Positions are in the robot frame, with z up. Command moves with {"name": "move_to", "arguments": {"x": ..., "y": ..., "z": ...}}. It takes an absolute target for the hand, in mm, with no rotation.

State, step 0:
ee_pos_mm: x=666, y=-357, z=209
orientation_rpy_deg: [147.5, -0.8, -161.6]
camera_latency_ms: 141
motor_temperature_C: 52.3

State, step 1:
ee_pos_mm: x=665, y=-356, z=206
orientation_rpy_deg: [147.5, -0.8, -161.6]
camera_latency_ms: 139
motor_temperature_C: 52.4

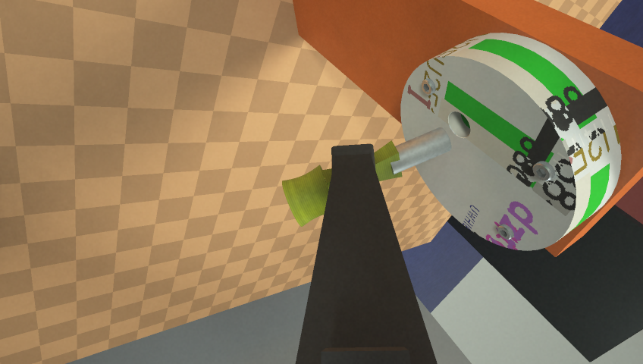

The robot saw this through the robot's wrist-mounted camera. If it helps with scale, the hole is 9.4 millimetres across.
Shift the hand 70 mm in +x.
{"name": "move_to", "arguments": {"x": 735, "y": -356, "z": 206}}
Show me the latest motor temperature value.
52.4 C
